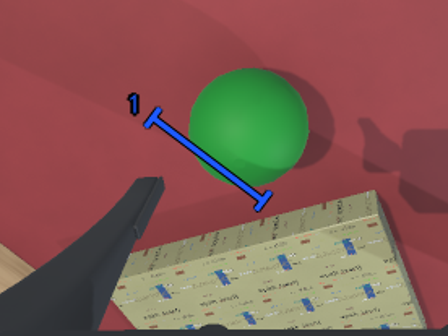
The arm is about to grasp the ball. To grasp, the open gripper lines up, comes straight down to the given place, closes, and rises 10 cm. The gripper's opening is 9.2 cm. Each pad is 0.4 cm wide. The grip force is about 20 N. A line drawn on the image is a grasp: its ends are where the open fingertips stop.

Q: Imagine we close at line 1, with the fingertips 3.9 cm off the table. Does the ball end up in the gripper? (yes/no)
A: no
